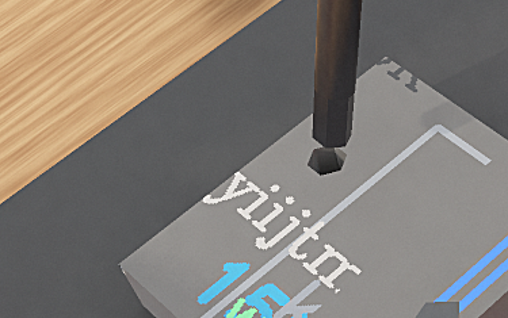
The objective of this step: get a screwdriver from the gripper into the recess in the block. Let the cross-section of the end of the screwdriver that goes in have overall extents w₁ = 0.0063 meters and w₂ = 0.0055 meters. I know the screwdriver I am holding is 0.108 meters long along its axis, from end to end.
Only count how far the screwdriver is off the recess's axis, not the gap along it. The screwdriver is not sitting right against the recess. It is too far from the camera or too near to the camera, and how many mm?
Too near to the camera, by 2.8 mm.
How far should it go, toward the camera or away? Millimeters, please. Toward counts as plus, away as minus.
-2.8 mm
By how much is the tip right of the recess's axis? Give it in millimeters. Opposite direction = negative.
1.7
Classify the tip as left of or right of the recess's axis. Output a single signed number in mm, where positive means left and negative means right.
-1.7
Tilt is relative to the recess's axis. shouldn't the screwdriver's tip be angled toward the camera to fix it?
no
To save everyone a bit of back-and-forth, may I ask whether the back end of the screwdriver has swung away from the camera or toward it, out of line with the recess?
Away
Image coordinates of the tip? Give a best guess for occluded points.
x=331, y=137
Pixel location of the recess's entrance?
x=327, y=159
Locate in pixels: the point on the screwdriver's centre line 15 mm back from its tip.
x=336, y=60
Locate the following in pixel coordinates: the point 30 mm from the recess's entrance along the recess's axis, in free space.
x=289, y=24
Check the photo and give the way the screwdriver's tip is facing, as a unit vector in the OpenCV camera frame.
[-0.14, 0.65, 0.75]
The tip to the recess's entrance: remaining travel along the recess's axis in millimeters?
7.9 mm
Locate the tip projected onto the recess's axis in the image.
x=318, y=127
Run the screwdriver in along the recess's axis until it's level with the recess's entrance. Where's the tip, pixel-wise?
x=340, y=169
